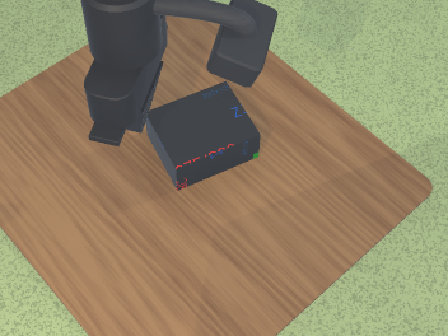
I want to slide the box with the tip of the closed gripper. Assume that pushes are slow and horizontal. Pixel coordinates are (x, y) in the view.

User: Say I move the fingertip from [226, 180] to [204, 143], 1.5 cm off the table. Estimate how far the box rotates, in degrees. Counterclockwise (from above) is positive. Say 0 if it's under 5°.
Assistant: 0
